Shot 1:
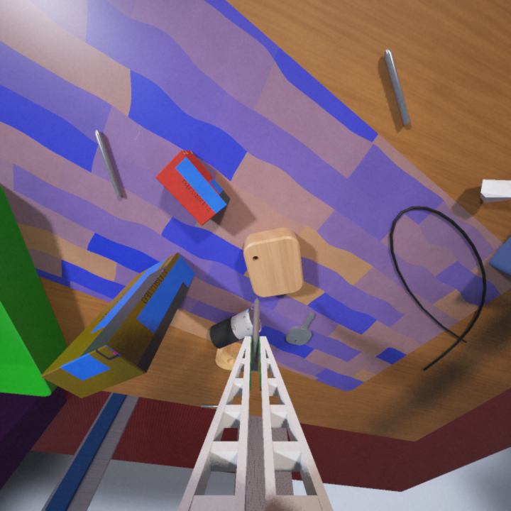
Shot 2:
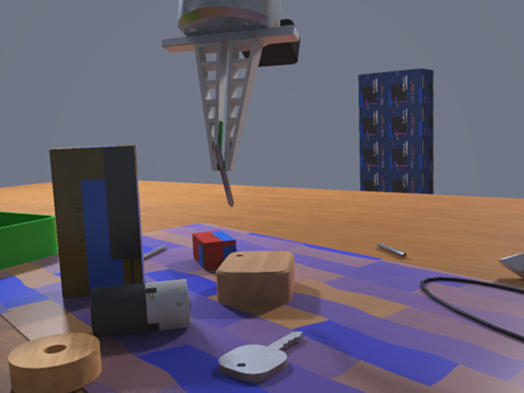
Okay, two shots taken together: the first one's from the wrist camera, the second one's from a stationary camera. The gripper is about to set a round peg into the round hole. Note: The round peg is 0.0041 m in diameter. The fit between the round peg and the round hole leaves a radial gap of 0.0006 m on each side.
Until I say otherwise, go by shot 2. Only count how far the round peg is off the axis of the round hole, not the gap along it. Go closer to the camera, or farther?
Farther.

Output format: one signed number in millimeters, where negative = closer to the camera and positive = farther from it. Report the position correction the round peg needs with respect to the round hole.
11.2

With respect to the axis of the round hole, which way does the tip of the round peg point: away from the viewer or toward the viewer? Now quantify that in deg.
Away, 19°

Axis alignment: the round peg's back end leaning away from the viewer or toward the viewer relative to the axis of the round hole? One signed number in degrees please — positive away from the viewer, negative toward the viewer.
-19

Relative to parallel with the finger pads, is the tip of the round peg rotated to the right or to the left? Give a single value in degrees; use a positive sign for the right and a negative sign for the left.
2

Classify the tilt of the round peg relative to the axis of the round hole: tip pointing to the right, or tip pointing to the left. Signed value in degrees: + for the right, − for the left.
10
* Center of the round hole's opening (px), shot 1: (255, 258)
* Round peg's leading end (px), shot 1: (257, 299)
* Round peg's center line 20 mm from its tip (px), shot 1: (255, 328)
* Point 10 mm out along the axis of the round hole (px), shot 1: (255, 265)
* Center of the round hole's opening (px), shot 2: (239, 255)
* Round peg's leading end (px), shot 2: (231, 206)
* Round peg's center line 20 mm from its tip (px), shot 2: (225, 179)
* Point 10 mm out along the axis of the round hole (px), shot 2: (238, 241)
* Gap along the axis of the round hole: 0.0357 m
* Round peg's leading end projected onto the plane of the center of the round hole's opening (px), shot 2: (234, 259)
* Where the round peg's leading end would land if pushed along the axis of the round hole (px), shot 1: (256, 270)

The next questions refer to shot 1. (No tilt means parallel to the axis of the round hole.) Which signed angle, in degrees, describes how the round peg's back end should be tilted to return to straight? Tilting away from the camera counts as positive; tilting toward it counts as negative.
-21°

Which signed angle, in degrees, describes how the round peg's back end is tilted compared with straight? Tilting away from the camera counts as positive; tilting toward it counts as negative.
+21°
